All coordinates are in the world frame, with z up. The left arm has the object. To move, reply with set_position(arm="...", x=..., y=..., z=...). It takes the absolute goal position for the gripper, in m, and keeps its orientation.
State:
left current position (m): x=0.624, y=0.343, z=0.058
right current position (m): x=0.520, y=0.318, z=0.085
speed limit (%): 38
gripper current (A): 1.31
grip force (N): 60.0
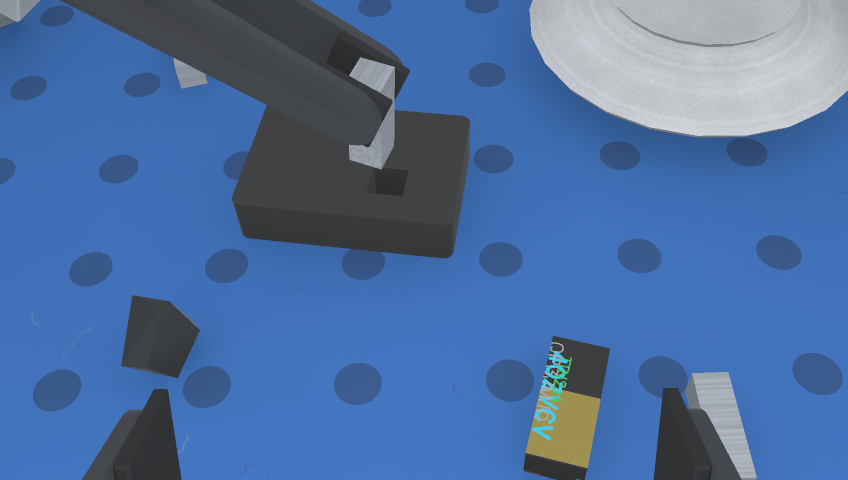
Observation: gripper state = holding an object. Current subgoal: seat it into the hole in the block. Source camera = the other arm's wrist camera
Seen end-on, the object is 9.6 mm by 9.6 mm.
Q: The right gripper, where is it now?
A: x=0.520, y=0.318, z=0.085
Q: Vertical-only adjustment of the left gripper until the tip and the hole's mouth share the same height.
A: set_position(arm="left", x=0.624, y=0.343, z=0.035)
